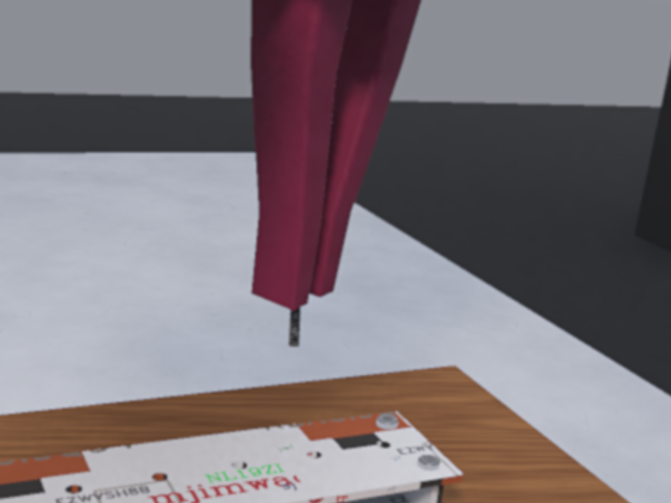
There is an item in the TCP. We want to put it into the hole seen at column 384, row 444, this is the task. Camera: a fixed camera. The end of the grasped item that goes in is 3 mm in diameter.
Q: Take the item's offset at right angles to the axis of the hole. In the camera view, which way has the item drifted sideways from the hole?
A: To the left
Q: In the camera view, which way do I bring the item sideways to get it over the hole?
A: To the right
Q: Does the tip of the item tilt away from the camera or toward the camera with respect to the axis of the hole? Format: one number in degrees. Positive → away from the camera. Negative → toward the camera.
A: -6
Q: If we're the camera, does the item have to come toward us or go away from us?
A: toward us
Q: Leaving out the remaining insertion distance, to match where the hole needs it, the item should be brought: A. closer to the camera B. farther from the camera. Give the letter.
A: A
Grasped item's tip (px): (293, 345)
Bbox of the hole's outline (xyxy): [376, 441, 391, 448]
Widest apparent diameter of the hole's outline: 15 px
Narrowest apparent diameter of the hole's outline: 7 px
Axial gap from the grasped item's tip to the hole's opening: 0.008 m
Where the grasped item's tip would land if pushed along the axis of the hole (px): (291, 373)
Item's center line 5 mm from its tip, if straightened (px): (295, 327)
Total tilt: 7°
